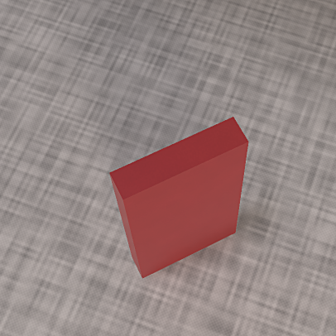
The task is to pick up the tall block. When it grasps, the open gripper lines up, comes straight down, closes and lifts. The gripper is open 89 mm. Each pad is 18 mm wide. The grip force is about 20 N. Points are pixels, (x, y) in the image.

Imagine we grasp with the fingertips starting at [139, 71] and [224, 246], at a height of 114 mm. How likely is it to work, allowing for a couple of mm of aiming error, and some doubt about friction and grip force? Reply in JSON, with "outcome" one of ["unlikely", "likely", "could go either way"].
{"outcome": "could go either way"}
